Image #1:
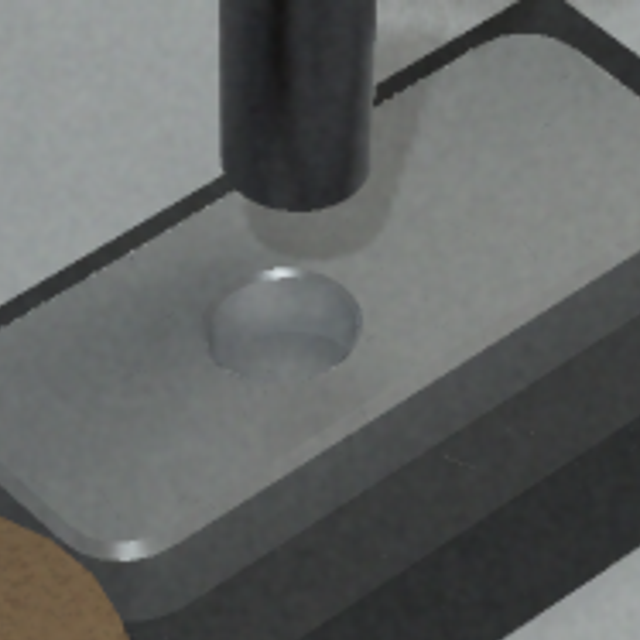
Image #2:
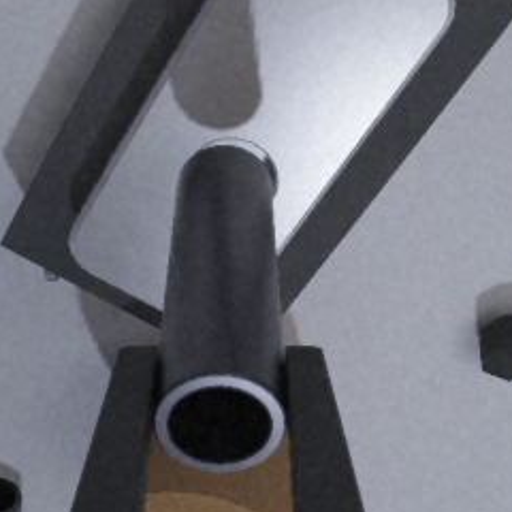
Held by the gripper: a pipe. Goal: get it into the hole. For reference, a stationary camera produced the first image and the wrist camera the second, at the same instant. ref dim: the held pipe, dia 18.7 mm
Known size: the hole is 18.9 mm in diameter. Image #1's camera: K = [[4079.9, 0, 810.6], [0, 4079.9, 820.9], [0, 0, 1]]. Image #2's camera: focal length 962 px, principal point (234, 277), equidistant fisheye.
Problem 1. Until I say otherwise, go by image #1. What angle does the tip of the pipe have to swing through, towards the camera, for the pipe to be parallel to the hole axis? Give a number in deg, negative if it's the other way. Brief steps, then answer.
Tip at (295, 158)
20 mm back along its center line: (297, 36)
If it were straight, that would be at (281, 34)
The difference has a component of 2.8 px nearer to the camera
At about 5.54 px/mm, that's 2.8 / 5.54 = 0.5 mm
Its back end leans asin(0.5 / 20) = 1° that way, so its tip points further from the camera
So: 1
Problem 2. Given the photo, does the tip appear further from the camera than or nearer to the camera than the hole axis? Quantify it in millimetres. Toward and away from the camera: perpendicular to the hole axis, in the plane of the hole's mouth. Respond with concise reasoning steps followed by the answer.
Image #1: tip at (295, 158), hole at (281, 325)
Image #2: tip at (224, 187), hole at (232, 179)
Let g be the gap along the axis, d the offset away from image #1's camera, and s the offset to the right in image #1
s ≈ 4.3 mm
In image #1 it looks 20.2 mm out along the axis: 0.71 g + 0.7 d = 20.2
In image #2 it looks 1.9 mm out along the axis: 0.48 g - 0.71 d - 0.52 s = 1.9
Solving: g = 20.5 mm, d = 8.0 mm
So: Further, 8.0 mm
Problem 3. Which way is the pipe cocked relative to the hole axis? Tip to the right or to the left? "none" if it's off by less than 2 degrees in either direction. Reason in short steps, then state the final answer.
Tip at (295, 158)
20 mm back along its center line: (297, 36)
If it were straight, that would be at (281, 34)
The difference has a component of 15.6 px to the right
At about 8.37 px/mm, that's 15.6 / 8.37 = 1.9 mm
Its back end leans asin(1.9 / 20) = 5° that way, so its tip points to the left
So: Left
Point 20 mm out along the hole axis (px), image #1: (266, 209)
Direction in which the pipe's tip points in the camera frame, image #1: [-0.11, 0.61, 0.79]
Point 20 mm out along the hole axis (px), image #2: (222, 225)
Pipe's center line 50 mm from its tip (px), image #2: (221, 339)
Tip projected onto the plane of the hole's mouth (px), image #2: (234, 142)
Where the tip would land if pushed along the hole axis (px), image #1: (310, 278)
